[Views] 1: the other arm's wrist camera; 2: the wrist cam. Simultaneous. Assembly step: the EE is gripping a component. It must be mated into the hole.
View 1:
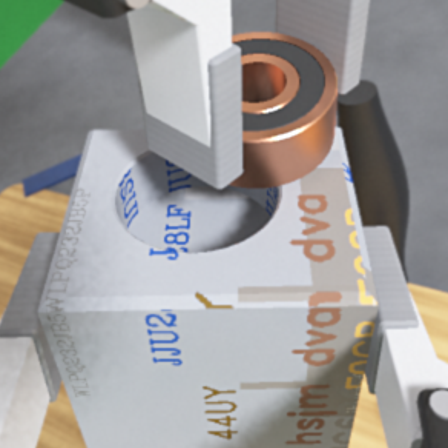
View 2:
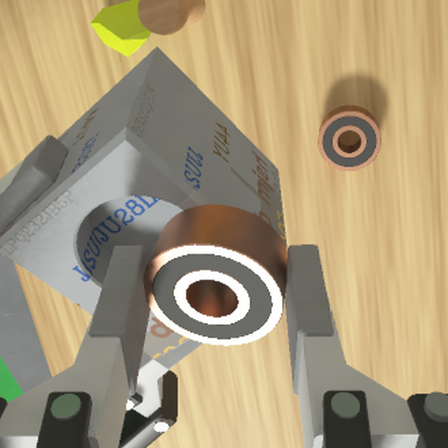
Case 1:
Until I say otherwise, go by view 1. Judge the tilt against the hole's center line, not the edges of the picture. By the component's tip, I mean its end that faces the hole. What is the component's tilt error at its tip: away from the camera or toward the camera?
The tip is off by 8.8° away from the camera.
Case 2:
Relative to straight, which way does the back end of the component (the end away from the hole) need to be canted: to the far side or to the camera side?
Far side
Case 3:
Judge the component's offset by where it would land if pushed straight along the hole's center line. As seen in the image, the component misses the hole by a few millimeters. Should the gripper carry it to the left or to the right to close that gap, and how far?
To the left, 13.2 mm
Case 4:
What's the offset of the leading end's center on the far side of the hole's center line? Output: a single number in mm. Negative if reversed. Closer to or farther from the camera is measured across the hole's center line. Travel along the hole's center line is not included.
+15.1
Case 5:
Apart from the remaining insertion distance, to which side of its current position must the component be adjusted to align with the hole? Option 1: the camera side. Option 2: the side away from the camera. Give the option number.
1
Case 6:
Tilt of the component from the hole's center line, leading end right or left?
Right
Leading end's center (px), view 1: (259, 130)
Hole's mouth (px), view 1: (197, 189)
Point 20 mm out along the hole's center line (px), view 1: (190, 105)
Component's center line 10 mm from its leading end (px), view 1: (256, 95)
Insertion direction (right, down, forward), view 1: [0.00, 0.75, 0.66]
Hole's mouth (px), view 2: (142, 251)
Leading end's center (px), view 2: (223, 257)
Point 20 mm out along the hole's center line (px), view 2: (128, 310)
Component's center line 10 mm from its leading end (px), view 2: (215, 287)
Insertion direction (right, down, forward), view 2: [-0.01, -0.55, 0.84]
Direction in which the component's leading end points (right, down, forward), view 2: [0.15, -0.58, 0.80]
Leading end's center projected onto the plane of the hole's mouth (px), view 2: (223, 249)
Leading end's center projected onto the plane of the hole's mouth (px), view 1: (259, 140)
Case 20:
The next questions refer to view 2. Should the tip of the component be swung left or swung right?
It should be swung left.
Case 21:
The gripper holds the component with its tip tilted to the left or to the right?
The tip is tilted to the right.
